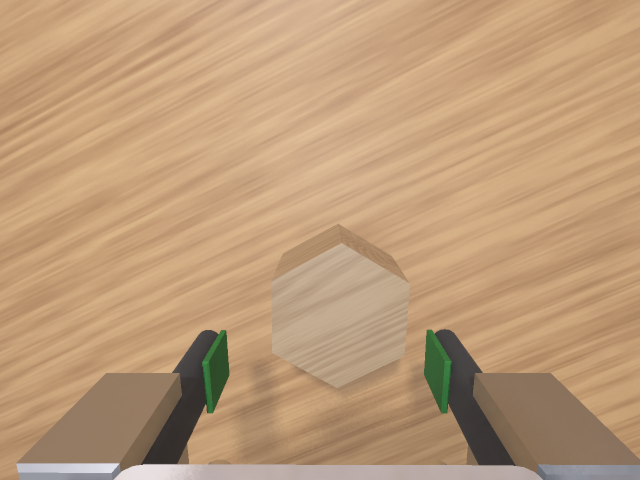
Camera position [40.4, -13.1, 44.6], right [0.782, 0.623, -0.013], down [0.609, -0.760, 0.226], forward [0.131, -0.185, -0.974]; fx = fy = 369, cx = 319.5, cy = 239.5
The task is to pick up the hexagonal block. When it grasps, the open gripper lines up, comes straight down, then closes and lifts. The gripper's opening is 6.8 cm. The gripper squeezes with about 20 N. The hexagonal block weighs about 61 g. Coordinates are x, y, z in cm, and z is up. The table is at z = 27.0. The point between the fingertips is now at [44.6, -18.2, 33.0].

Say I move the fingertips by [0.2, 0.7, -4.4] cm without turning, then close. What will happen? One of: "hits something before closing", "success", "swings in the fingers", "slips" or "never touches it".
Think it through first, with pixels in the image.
Open fingertips: [265, 295] and [413, 295]
Their height above the table: 1.7 cm
Way in: clear.
The fingers overlap it by 2.4 cm from their tips.
Width at the pads: 5.3 cm
Once gripped, the pads press on it head-on.
Weight: about 61 g
Center of mass: [337, 299], 0.1 cm horizontally from the middle of where it's gripped
The pads can hold that.
Answer: success

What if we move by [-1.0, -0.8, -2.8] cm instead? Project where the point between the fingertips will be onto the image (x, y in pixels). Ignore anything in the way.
[294, 316]

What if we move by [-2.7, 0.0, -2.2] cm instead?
[273, 285]

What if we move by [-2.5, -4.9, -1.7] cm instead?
[201, 380]

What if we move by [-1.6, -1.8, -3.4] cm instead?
[271, 319]

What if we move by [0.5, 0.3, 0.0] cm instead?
[341, 354]

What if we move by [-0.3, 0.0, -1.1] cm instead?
[318, 331]

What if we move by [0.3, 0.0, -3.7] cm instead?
[331, 312]

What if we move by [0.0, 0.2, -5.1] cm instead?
[328, 293]
